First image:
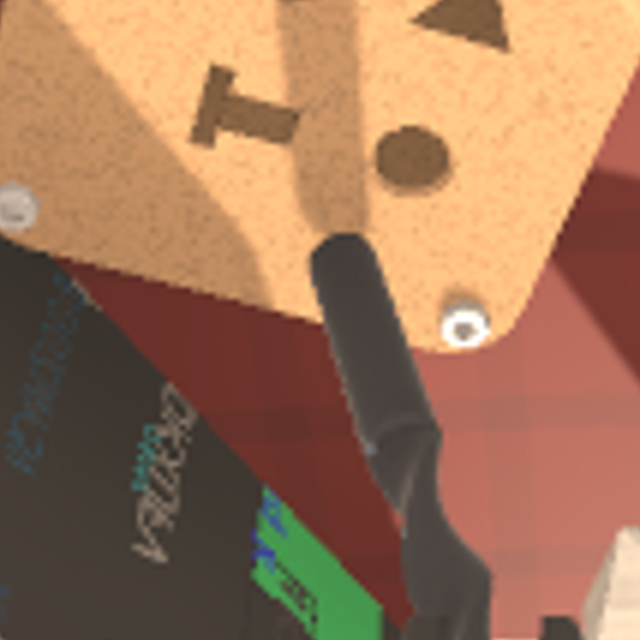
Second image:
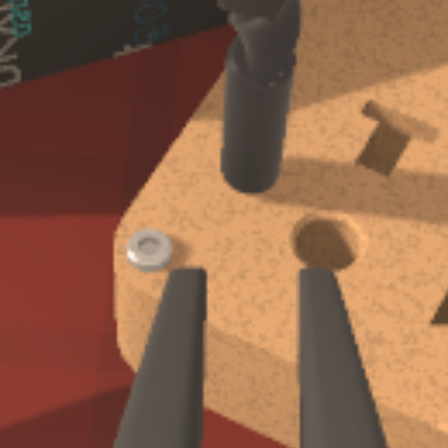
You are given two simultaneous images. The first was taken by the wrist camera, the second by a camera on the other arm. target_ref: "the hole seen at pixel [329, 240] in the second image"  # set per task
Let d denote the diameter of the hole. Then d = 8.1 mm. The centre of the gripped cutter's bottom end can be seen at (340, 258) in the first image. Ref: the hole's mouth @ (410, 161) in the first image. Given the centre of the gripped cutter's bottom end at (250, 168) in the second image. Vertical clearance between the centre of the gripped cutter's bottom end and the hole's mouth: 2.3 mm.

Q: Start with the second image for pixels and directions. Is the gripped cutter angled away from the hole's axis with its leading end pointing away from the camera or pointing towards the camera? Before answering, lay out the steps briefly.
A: Leading end at (250, 168)
30 mm back along its center line: (260, 64)
If it were straight, that would be at (262, 6)
The difference has a component of 52.5 px towards the camera
At about 6.81 px/mm, that's 52.5 / 6.81 = 7.7 mm
Its back end leans asin(7.7 / 30) = 15° that way, so its leading end points away from the camera
Answer: Away

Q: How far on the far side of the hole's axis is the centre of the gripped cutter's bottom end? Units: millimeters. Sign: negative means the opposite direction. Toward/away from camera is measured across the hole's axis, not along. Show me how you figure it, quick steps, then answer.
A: The second image: leading end at (250, 168), hole at (329, 240)
The first image: leading end at (340, 258), hole at (410, 161)
Let g be the gap along the axis, d the offset away from the second image's camera, and s the offset to the right in the second image
s ≈ -10.7 mm
In the second image it looks 7.6 mm out along the axis: 0.58 g + 0.82 d + 0.04 s = 7.6
In the first image it looks -6.8 mm across the axis (right is positive): -0.99 d - 0.12 s = -6.8
Solving: g = 2.3 mm, d = 8.2 mm
Answer: 8.2
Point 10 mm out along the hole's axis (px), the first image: (406, 217)
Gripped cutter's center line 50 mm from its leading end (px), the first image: (448, 579)
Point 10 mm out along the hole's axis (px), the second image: (335, 193)
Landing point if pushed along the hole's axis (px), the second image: (249, 179)
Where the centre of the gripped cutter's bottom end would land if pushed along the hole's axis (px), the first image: (342, 245)

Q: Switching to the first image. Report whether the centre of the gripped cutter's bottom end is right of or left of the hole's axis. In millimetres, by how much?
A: Left, 6.4 mm
